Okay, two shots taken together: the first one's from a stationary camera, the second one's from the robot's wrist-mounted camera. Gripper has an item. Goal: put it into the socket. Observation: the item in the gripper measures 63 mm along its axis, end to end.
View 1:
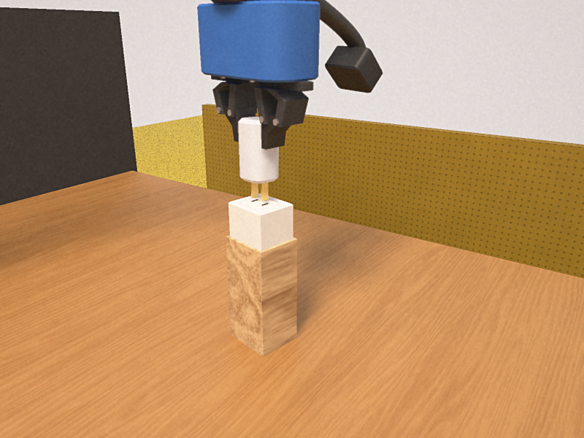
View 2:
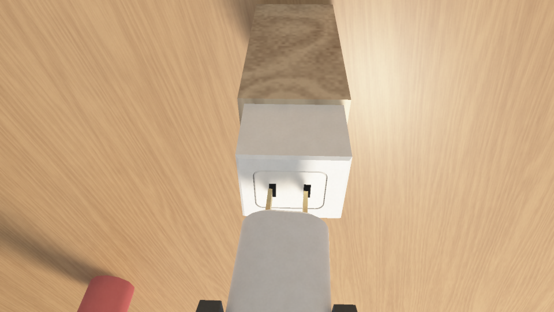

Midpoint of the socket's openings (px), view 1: (259, 202)
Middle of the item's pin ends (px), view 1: (259, 198)
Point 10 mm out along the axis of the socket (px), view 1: (259, 190)
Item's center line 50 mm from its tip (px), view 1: (258, 136)
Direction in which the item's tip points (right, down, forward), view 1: [0.00, 0.95, 0.31]
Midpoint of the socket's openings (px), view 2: (289, 190)
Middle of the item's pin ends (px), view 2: (287, 195)
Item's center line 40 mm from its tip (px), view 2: (279, 302)
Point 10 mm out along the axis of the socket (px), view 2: (289, 212)
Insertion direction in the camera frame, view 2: [0.04, -0.69, 0.72]
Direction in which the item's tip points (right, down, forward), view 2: [0.08, -0.66, 0.74]
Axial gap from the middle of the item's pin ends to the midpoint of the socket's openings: 3 mm
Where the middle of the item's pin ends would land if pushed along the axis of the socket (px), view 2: (287, 189)
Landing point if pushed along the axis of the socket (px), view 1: (259, 202)

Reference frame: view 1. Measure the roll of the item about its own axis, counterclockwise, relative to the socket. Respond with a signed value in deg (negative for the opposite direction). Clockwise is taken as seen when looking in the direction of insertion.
-1

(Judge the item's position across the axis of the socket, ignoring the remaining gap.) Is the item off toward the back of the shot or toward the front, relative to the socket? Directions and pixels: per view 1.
Toward the back

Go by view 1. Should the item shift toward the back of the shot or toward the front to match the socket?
Toward the front

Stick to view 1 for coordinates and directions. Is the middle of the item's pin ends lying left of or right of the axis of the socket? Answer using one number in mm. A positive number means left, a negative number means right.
0

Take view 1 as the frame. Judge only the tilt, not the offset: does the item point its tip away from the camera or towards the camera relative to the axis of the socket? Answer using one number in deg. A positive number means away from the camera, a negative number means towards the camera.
-3
